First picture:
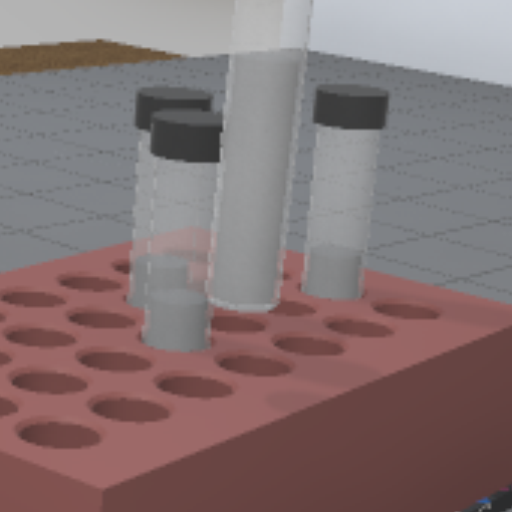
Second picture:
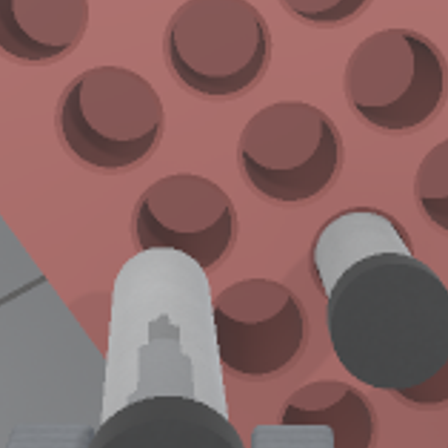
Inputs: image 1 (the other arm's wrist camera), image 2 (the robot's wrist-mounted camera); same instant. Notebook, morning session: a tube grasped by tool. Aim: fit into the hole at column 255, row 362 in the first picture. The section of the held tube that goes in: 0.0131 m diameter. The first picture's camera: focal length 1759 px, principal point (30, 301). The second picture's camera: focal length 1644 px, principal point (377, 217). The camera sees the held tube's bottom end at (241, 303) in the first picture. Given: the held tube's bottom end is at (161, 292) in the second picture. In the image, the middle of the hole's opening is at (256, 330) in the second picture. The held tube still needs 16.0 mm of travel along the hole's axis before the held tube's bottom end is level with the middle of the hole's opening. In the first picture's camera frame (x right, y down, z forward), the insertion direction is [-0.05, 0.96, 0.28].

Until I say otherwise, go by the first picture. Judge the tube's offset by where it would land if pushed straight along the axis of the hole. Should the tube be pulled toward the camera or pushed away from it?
pushed
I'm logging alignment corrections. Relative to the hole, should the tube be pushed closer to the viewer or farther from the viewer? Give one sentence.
It should be pushed farther from the viewer.
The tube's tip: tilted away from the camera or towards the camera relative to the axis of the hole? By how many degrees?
Towards, 2.5 degrees
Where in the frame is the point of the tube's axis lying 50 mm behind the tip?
(271, 22)
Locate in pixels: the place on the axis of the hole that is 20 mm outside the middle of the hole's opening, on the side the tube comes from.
(264, 261)
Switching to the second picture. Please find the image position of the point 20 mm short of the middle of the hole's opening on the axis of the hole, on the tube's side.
(261, 364)
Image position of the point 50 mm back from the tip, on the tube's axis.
(164, 403)
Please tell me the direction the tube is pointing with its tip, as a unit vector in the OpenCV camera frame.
[-0.13, -0.19, 0.97]
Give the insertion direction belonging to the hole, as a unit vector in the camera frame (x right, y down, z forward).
[-0.10, -0.16, 0.98]
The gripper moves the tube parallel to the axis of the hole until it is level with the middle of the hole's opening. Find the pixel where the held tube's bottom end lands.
(164, 270)
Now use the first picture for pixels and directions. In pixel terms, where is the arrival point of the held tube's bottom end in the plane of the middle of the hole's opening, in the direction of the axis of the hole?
(234, 388)
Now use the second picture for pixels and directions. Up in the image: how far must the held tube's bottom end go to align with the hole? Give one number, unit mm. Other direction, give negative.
-9.3
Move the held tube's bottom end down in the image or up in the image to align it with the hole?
Down
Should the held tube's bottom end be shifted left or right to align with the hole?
Right
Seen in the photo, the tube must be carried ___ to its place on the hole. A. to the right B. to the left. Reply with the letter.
A
